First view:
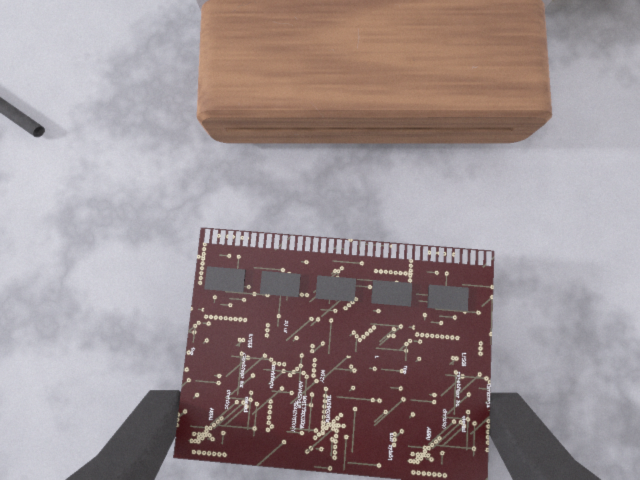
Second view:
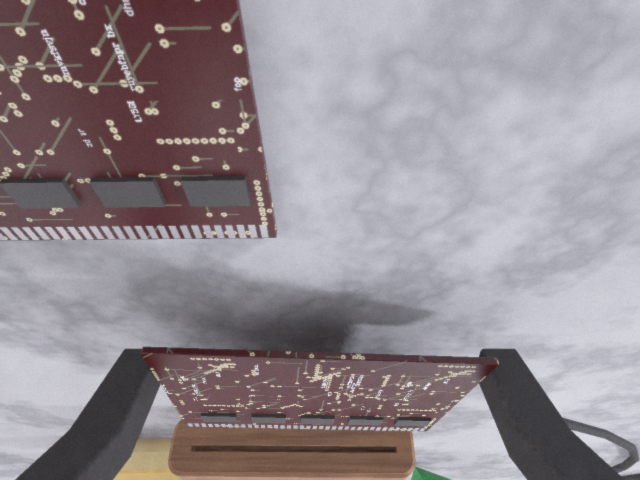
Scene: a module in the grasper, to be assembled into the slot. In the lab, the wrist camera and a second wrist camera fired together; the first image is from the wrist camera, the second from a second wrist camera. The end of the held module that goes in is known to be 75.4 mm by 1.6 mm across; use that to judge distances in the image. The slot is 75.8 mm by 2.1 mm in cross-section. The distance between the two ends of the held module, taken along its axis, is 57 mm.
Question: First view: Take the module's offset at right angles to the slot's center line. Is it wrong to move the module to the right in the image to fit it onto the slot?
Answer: No
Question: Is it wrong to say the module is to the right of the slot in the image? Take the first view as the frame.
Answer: Yes
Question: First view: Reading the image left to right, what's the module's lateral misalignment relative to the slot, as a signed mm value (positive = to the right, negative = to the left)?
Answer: -6.2 mm
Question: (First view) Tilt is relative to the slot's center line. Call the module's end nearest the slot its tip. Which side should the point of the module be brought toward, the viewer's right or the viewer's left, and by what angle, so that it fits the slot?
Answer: The viewer's left, 4°
